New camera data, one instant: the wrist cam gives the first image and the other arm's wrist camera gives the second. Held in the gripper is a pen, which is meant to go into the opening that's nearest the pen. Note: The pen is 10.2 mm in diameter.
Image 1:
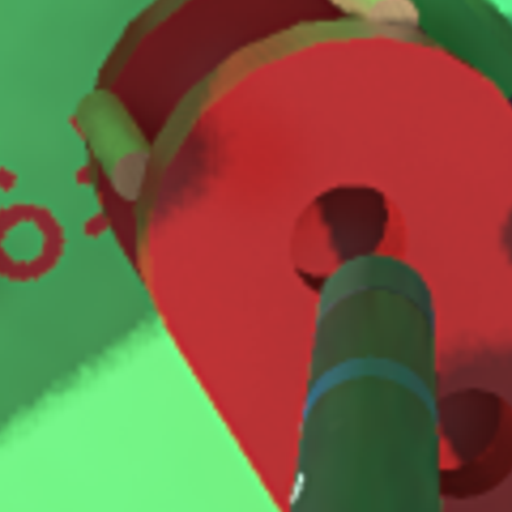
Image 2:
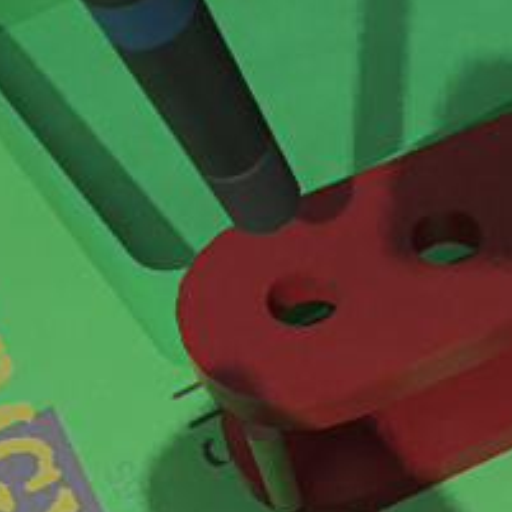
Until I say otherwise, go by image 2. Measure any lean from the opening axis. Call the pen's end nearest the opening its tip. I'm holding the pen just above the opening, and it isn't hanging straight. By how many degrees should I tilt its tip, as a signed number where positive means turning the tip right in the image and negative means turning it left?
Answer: -10°
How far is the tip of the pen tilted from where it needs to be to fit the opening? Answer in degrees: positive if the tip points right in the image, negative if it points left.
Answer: +10°
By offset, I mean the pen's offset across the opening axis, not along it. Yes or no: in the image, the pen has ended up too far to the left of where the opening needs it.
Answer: Yes
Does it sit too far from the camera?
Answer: No.
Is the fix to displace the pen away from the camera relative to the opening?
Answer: Yes
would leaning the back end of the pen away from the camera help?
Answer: yes
